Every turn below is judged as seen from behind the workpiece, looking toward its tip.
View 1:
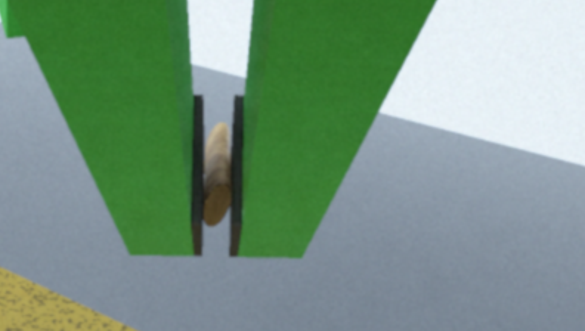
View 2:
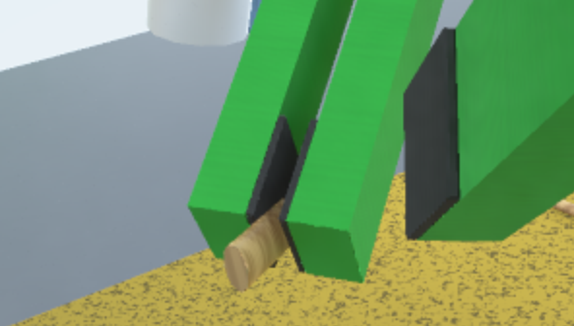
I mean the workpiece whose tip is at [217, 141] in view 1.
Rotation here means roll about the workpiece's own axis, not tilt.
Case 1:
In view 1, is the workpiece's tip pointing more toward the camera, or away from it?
away
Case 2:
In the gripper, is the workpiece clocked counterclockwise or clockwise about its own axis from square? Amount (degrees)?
17.6 deg clockwise
